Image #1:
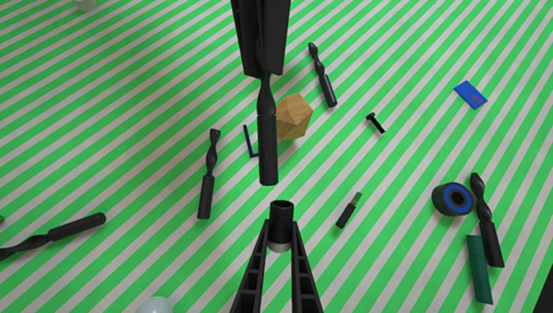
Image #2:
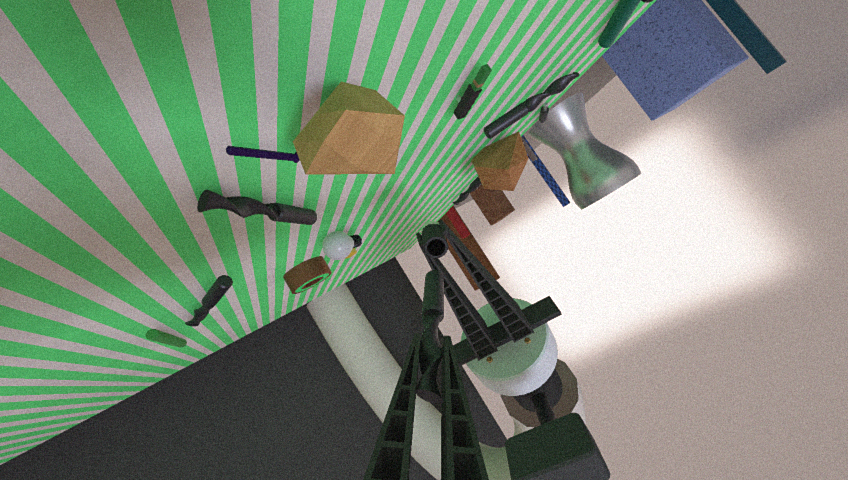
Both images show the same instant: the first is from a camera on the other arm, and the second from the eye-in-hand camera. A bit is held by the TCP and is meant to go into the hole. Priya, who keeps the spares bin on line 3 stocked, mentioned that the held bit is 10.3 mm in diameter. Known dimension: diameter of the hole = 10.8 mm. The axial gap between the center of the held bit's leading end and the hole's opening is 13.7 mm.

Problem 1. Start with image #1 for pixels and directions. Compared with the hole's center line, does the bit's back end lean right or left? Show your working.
Leading end at (269,184)
50 mm back along its center line: (265,88)
If it were straight, that would be at (275,87)
The difference has a component of 9.9 px left
At about 1.98 px/mm, that's 9.9 / 1.98 = 5.0 mm
Its back end leans asin(5.0 / 50) = 6° that way, so its leading end points right
Answer: left
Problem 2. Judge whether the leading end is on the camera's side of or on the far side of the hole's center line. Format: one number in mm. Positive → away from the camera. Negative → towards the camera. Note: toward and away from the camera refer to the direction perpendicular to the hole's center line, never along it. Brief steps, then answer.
Image #1: leading end at (269,184), hole at (282,203)
Image #2: leading end at (434,277), hole at (436,247)
Let g be the gap along the axis, d the offset away from image #1's camera, and s the offset to the right in image #1
s ≈ -8.1 mm
In image #1 it looks 9.6 mm out along the axis: 0.94 g + 0.35 d + 0.01 s = 9.6
In image #2 it looks 15.7 mm out along the axis: 0.41 g - 0.87 d - 0.27 s = 15.7
Solving: g = 13.7 mm, d = -9.1 mm
Answer: -9.1
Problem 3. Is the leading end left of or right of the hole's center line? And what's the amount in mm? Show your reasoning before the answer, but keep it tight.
Leading end at (269,184), hole at (282,203)
Gap along the axis ≈ 13.7 mm
Pushed straight in, it lands at (267,208)
Its miss has a component of 14.3 px left
Scale that way ≈ 1.77 px/mm
Offset = 14.3 / 1.77 = 8.1 mm
Answer: left, 8.1 mm
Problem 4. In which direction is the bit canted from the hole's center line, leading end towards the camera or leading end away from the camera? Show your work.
If it were straight, the bit would be seen about 74° from end-on
It's seen about 78° from end-on
Its back end leans 78 - 74 = 4° away from the camera, so its leading end points towards the camera
Answer: towards
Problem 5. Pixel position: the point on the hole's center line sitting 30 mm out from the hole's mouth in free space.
(286,153)
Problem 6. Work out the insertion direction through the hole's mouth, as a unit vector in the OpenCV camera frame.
[-0.07, 0.98, 0.16]
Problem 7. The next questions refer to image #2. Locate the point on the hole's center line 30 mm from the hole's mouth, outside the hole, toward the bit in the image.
(442,271)
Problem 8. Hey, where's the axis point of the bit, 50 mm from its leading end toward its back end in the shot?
(432,334)
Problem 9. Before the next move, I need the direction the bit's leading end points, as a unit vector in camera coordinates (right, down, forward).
[0.04, -0.39, 0.92]
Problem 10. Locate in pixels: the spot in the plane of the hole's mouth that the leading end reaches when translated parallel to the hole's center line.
(432,266)
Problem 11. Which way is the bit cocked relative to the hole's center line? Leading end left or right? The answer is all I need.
right
